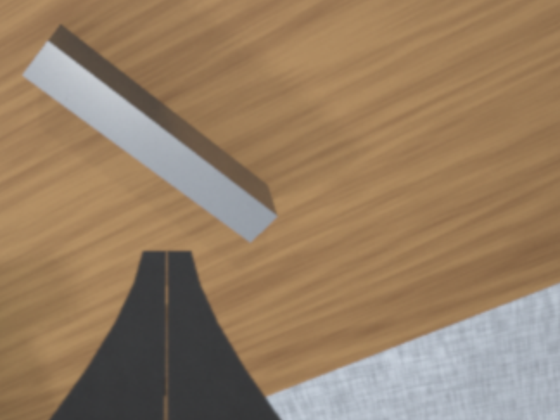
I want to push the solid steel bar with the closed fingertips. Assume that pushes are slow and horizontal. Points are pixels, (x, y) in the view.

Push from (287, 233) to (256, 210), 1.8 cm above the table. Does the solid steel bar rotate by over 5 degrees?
No.

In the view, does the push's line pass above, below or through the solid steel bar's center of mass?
Through it

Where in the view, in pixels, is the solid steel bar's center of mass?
(157, 135)
